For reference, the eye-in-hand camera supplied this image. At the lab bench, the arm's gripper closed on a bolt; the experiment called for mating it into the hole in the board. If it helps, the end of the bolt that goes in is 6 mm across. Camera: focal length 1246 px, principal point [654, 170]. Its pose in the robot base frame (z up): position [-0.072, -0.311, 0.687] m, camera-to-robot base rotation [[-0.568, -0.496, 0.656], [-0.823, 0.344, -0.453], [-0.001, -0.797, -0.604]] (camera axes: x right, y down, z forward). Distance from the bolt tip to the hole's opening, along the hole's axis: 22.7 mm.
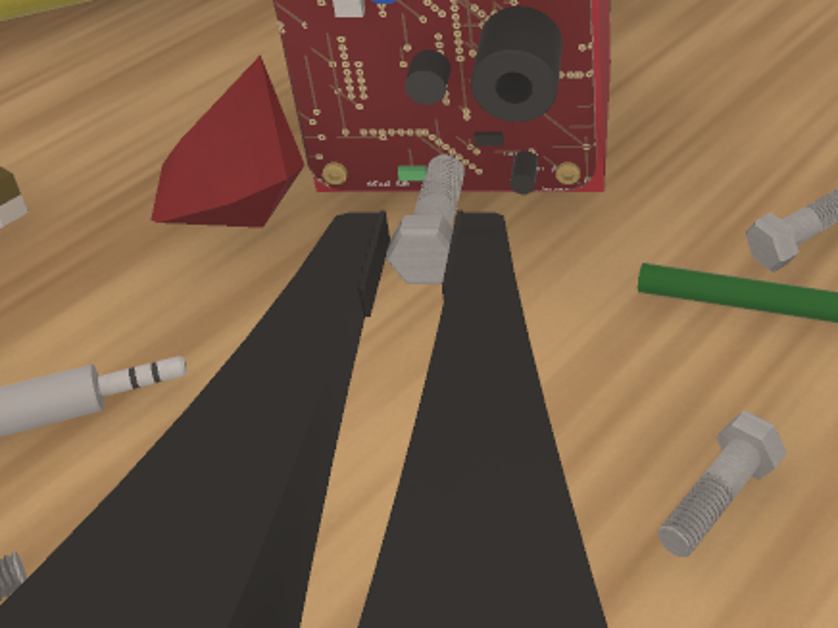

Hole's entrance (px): [514, 87]
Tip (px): [446, 170]
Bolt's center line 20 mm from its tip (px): [426, 241]
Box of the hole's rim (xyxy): [495, 72, 532, 103]
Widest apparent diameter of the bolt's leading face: 37 px
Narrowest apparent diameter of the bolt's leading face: 31 px
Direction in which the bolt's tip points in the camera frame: [0.00, -0.51, 0.86]
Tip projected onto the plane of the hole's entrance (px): [463, 90]
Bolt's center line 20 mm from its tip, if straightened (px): [427, 253]
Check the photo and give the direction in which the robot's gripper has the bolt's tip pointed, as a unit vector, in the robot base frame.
[0.82, -0.56, -0.11]
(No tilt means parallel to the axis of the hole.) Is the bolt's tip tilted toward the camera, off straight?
No.
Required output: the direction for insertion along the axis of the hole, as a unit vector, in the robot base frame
[0.82, -0.57, 0.00]
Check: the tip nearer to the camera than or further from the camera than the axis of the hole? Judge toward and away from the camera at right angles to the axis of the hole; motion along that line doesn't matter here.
Further
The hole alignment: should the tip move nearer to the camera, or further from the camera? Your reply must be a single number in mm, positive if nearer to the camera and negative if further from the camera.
2.5
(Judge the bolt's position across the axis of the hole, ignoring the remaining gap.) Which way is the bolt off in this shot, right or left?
It's off to the left.
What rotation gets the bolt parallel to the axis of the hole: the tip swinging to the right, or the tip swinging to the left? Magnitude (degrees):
Left, 1 degree
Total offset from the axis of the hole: 8.7 mm
